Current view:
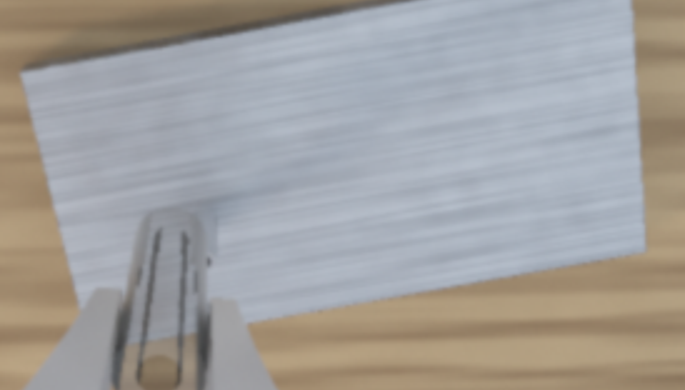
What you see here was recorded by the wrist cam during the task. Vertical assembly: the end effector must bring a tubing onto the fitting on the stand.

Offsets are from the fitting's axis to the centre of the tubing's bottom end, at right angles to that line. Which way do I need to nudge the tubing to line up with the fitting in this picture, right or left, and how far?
Right, 4.3 mm

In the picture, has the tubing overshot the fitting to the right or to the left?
It has overshot to the left.

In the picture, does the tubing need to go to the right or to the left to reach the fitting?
It needs to go to the right.

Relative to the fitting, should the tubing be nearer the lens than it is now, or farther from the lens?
Farther

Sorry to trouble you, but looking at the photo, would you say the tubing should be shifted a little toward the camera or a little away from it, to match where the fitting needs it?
away
